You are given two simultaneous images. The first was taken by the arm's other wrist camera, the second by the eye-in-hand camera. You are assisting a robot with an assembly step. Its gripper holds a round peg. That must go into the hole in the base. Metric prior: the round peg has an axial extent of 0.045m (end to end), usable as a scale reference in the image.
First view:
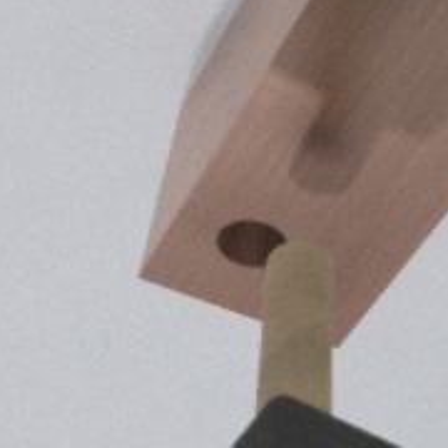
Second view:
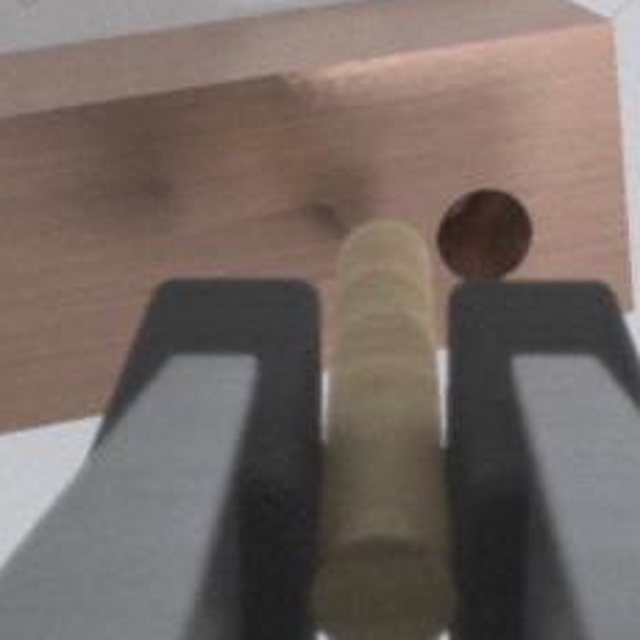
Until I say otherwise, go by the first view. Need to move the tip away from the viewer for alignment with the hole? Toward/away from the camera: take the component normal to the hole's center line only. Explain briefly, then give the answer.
The first view: tip at (300, 267), hole at (252, 244)
The second view: tip at (384, 263), hole at (485, 236)
Let g be the gap along the axis, d the offset away from the first view's camera, and s the offset to the right in the first view
s ≈ 5.4 mm
In the first view it looks 1.5 mm out along the axis: 0.79 g + 0.61 d - 0.01 s = 1.5
In the second view it looks -6.9 mm across the axis (right is positive): 0.96 d + 0.28 s = -6.9
Solving: g = 8.7 mm, d = -8.8 mm
So: yes

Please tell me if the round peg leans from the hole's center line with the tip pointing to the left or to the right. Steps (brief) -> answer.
Tip at (300, 267)
10 mm back along its center line: (296, 340)
If it were straight, that would be at (288, 354)
The difference has a component of 6.0 px to the right
At about 10.52 px/mm, that's 6.0 / 10.52 = 0.6 mm
Its tail end leans asin(0.6 / 10) = 3° that way, so its tip points to the left
So: left

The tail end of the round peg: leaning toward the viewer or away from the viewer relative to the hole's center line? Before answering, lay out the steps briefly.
If it were straight, the round peg would be seen about 53° from end-on
It's seen about 41° from end-on
Its tail end leans 53 - 41 = 12° toward the viewer, so its tip points away from the viewer
So: toward
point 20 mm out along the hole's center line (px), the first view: (223, 409)
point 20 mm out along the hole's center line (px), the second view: (561, 321)
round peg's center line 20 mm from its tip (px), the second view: (384, 374)
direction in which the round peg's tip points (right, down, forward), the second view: [-0.02, -0.30, 0.95]
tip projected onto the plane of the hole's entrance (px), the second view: (362, 229)
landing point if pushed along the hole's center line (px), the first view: (309, 199)
